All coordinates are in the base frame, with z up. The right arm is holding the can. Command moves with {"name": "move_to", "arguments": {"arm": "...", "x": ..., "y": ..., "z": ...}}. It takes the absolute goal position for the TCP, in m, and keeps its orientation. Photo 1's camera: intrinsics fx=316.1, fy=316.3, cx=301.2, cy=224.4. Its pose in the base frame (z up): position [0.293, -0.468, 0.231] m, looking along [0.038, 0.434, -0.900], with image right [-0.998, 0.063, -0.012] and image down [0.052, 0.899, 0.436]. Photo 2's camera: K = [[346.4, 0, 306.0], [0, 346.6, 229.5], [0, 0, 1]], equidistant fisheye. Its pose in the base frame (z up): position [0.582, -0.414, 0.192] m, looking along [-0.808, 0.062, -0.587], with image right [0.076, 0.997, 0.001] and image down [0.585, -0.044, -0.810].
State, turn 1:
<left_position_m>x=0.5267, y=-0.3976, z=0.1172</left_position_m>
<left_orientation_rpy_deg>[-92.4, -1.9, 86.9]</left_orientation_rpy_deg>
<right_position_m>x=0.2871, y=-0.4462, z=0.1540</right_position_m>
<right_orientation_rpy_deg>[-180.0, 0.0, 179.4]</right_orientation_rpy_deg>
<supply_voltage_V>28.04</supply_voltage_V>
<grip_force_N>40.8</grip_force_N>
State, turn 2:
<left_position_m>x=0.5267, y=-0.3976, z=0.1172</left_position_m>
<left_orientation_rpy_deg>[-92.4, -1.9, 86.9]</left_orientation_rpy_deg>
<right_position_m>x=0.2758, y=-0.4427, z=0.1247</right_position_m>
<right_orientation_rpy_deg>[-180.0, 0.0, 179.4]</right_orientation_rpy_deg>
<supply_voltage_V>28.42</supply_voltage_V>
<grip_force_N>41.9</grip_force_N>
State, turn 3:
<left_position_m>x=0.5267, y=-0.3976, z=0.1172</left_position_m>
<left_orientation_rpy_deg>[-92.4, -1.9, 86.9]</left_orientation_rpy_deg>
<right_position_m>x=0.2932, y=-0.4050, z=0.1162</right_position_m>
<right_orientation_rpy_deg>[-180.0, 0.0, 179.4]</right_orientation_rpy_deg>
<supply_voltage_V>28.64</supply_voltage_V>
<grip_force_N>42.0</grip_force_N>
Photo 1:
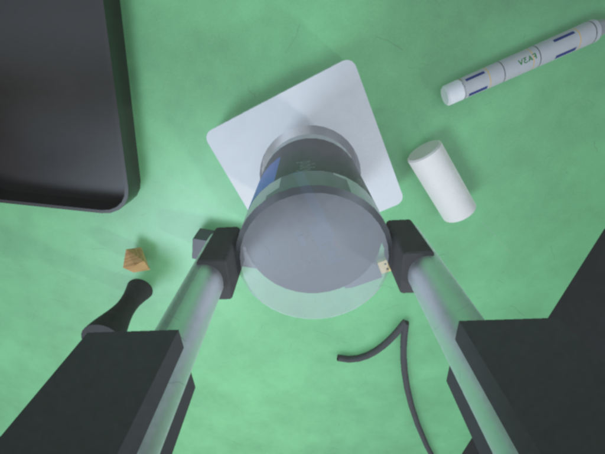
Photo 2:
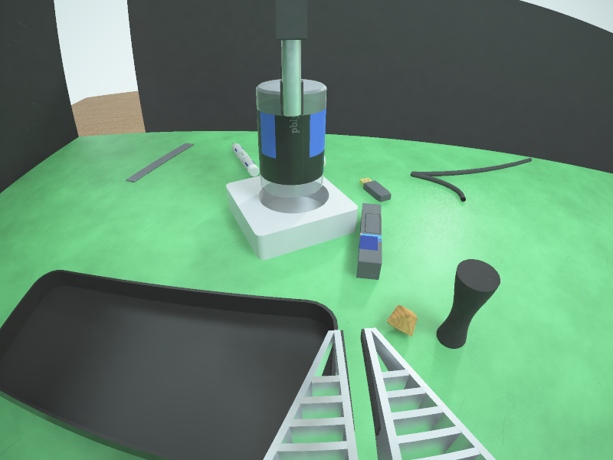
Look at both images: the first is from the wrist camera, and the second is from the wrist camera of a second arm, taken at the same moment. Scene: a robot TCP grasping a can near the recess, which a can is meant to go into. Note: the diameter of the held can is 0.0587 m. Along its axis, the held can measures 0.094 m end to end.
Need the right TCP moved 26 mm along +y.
{"name": "move_to", "arguments": {"arm": "right", "x": 0.2932, "y": -0.3790, "z": 0.1162}}
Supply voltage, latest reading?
28.64 V
